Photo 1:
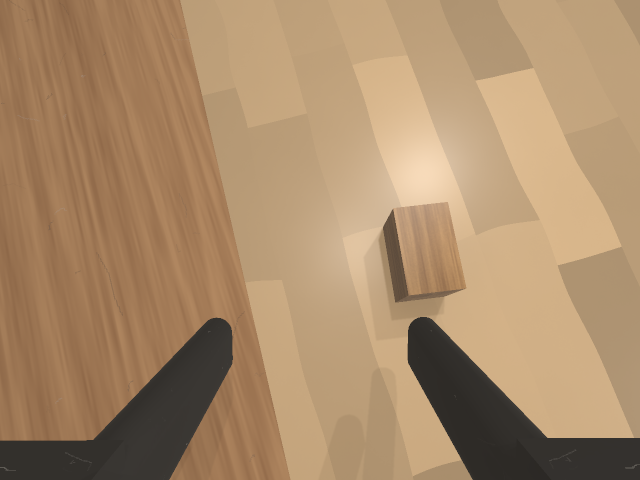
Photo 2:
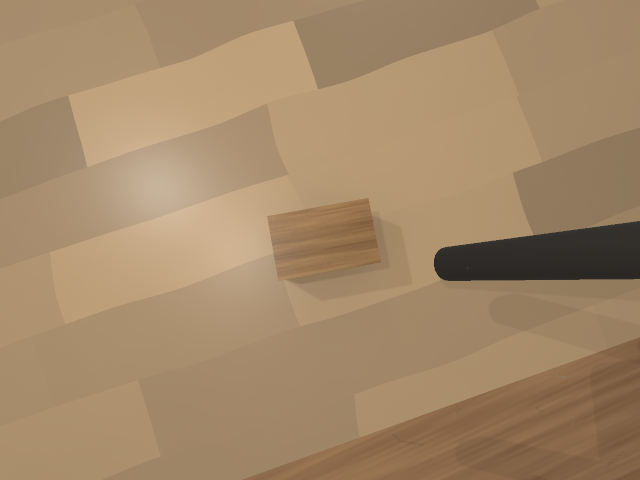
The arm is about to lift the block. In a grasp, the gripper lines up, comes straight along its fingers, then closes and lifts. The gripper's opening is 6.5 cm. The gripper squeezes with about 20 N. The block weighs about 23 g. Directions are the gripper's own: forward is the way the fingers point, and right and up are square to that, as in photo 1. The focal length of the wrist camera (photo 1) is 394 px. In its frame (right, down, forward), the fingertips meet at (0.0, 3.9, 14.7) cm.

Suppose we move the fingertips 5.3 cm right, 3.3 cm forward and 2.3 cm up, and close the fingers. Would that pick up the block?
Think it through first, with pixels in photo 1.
Open fingertips: (365, 269) and (509, 268)
Their height above the table: 3.9 cm
Way in: clear.
Between the pads: nothing. They close 0.3 cm short of it.
Answer: No.

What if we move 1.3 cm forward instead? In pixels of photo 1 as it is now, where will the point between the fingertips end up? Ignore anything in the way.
(320, 332)

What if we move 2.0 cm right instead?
(372, 344)

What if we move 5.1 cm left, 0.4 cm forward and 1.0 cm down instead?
(187, 366)

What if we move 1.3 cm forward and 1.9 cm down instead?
(320, 378)

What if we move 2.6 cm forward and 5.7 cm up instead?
(319, 193)

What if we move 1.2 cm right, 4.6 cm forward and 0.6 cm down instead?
(344, 322)

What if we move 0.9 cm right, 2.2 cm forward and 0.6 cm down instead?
(340, 338)
